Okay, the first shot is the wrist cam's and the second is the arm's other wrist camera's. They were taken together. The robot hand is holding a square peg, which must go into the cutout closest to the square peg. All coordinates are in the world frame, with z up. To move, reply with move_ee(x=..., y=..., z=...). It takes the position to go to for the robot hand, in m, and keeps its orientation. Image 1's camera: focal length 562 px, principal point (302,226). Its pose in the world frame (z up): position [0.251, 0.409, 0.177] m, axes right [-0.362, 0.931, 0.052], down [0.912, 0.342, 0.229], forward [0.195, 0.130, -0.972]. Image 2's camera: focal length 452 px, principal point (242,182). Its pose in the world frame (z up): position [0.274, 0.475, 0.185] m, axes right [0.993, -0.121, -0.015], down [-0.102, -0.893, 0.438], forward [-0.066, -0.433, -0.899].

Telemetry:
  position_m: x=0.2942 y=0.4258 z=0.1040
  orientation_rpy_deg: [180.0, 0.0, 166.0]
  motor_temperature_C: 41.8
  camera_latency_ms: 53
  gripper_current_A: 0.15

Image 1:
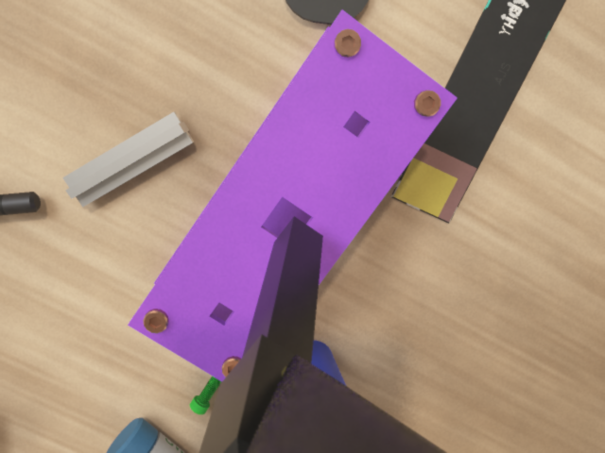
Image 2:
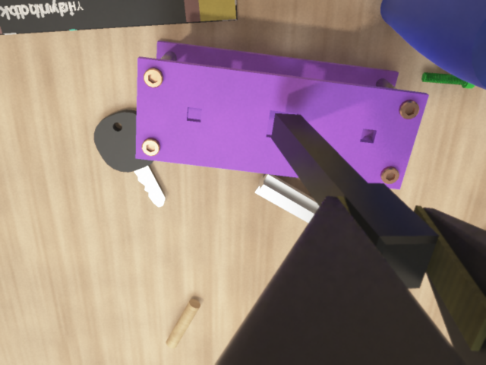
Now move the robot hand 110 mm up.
move_ee(x=0.2942, y=0.4258, z=0.2140)
